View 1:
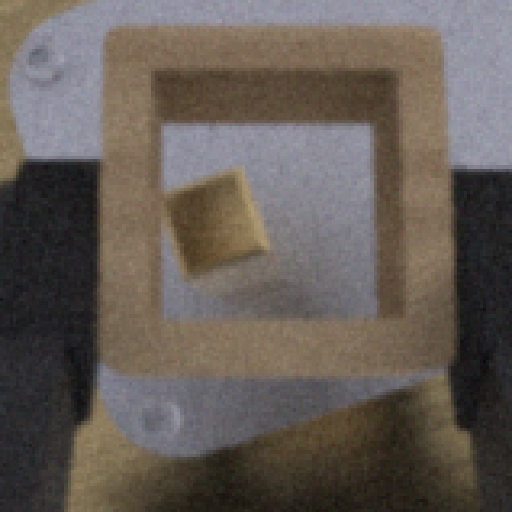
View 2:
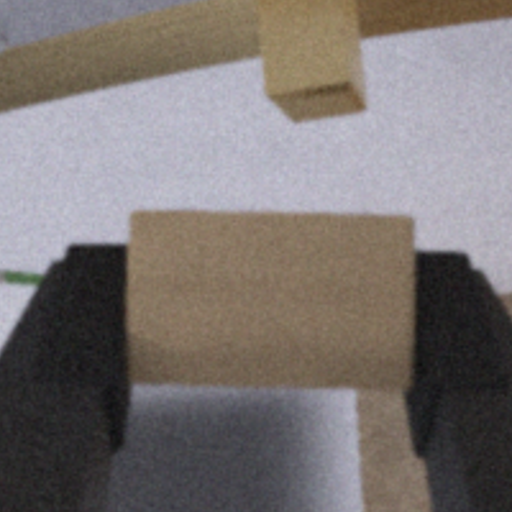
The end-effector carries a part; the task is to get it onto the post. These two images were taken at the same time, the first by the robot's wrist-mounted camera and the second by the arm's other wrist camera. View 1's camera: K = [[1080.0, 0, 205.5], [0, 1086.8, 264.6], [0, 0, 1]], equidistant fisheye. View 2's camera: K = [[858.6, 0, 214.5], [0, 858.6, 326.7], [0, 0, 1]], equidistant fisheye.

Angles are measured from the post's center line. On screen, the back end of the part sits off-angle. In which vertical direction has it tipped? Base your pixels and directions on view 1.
Up
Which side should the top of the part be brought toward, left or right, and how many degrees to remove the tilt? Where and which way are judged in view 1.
Left, 5°
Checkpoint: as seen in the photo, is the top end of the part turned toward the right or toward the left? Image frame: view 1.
right
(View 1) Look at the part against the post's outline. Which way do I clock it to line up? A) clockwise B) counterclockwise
B
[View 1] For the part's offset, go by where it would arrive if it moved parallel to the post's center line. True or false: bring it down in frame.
False
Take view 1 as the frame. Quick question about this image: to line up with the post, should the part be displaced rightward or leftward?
It should be displaced leftward.
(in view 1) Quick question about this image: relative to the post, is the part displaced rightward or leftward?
It's displaced rightward.
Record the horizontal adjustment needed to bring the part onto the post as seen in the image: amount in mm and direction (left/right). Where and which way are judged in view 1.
5 mm left
